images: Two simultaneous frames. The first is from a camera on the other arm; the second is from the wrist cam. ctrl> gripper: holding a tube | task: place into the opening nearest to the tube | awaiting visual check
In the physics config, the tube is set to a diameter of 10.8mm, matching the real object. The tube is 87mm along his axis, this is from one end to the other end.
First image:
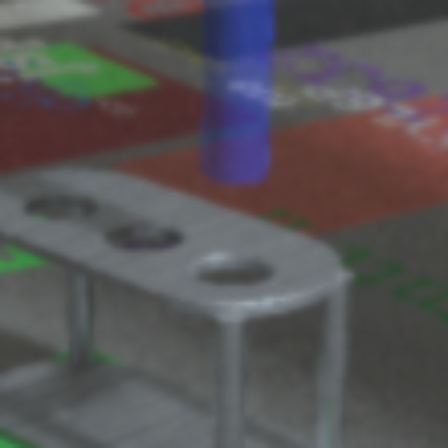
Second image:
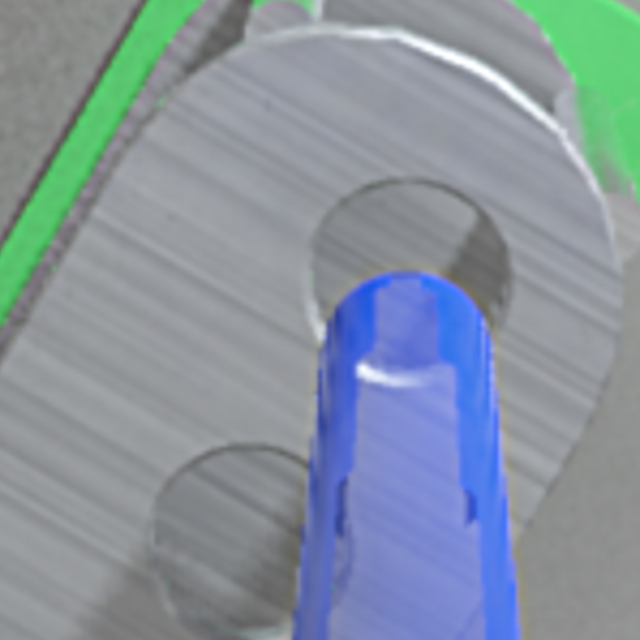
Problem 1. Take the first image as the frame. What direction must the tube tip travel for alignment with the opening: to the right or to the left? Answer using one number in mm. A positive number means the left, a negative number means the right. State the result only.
0
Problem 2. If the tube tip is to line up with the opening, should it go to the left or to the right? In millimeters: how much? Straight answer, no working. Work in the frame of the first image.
0 mm
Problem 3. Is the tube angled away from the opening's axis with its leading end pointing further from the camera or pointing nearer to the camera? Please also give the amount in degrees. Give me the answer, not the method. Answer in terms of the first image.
0°
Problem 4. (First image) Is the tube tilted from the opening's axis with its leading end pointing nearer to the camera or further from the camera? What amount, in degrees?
0°
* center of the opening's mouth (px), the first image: (232, 269)
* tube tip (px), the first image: (234, 174)
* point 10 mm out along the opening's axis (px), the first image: (233, 212)
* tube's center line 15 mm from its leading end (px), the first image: (236, 83)
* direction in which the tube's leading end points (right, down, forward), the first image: [-0.01, 0.86, 0.50]
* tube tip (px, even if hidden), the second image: (406, 351)
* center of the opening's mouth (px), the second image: (407, 282)
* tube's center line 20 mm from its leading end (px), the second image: (406, 453)
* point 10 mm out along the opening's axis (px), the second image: (407, 323)
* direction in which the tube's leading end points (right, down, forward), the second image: [0.04, -0.04, 1.00]
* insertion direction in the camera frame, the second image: [0.04, -0.04, 1.00]
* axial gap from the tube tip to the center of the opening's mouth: 16 mm
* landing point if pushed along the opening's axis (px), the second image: (406, 282)
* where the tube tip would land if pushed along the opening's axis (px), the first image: (232, 269)
